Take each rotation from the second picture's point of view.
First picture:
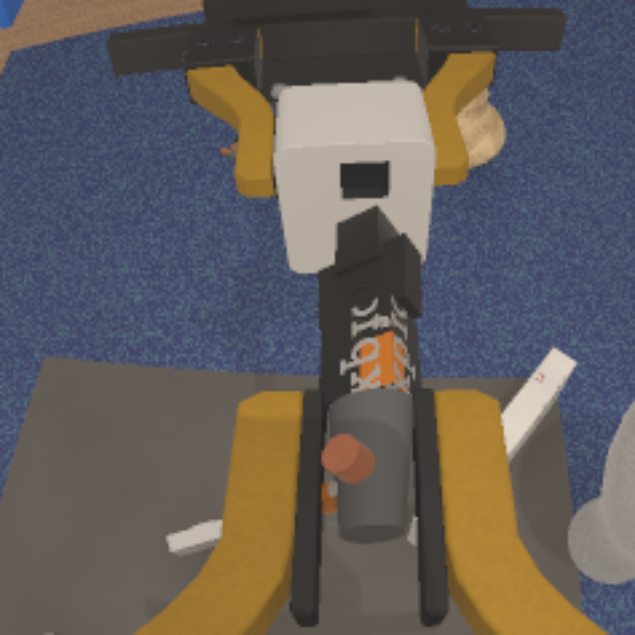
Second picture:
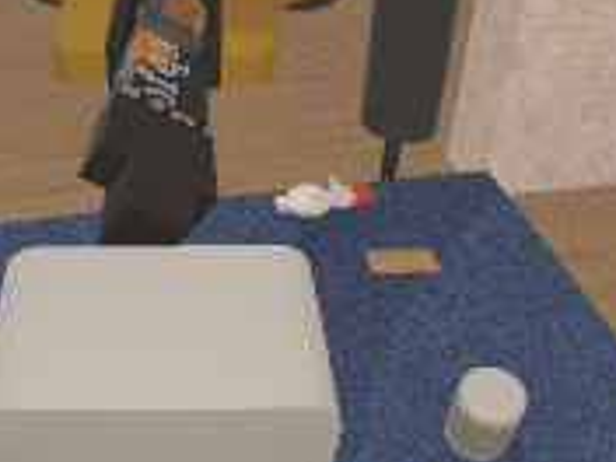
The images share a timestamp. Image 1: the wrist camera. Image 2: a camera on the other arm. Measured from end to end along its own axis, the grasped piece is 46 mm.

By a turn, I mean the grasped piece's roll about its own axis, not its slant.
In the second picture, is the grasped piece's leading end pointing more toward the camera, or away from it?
toward
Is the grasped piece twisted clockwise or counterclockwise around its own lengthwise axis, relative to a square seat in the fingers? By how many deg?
clockwise, 31°
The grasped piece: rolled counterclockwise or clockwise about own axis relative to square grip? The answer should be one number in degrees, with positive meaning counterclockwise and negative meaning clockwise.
-31
